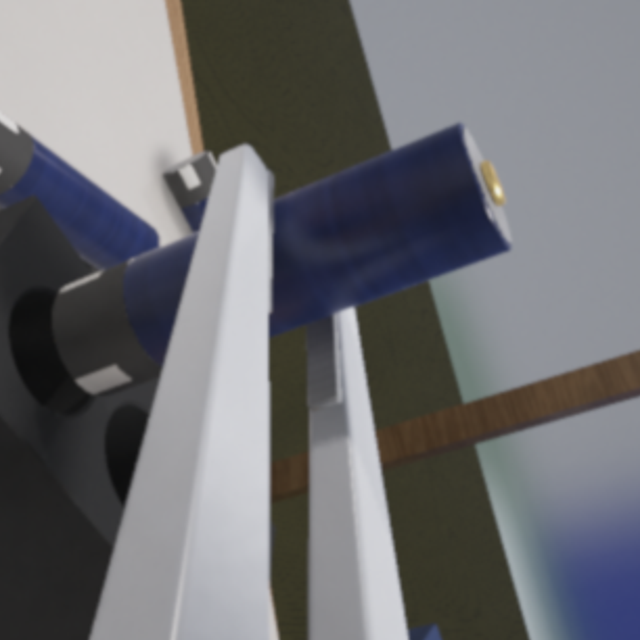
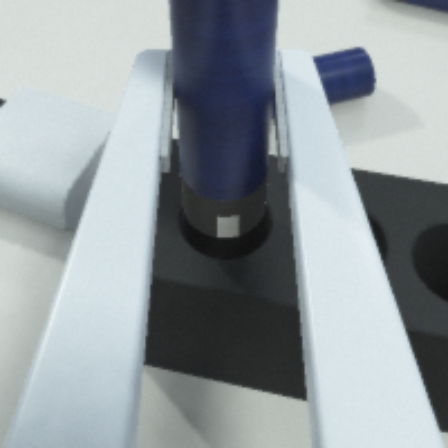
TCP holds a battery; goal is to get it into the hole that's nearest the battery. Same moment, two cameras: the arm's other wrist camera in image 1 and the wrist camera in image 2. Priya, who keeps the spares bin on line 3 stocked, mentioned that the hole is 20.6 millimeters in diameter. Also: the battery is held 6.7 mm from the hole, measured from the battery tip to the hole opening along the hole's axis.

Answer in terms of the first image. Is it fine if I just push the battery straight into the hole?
Yes. It's lined up and straight, so push it straight in.
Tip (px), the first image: (89, 340)
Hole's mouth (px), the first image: (56, 350)
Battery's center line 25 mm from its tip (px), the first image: (227, 286)
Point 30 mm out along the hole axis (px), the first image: (218, 288)
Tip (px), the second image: (224, 203)
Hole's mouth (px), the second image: (225, 218)
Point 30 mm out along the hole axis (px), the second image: (226, 128)
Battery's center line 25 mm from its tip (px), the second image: (224, 125)
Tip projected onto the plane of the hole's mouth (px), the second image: (224, 221)
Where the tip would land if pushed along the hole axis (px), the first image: (54, 353)
